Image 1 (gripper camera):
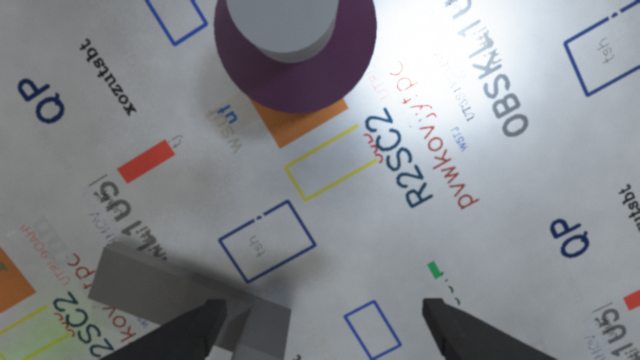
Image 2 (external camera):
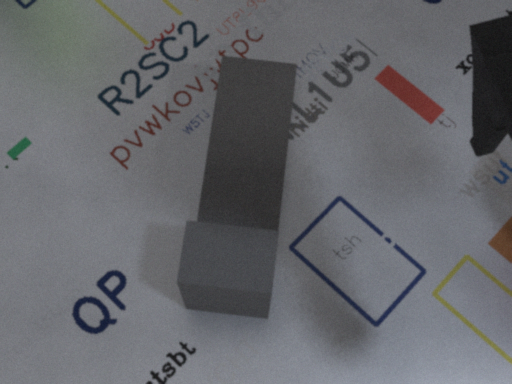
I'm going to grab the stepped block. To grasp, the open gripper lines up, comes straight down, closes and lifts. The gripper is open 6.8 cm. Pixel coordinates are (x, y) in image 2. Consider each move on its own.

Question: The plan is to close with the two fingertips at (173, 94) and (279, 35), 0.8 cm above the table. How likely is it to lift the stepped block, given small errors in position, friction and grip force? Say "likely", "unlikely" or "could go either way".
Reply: unlikely

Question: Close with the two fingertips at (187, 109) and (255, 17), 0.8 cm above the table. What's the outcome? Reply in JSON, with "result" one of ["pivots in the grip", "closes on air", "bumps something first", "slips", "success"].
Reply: {"result": "slips"}
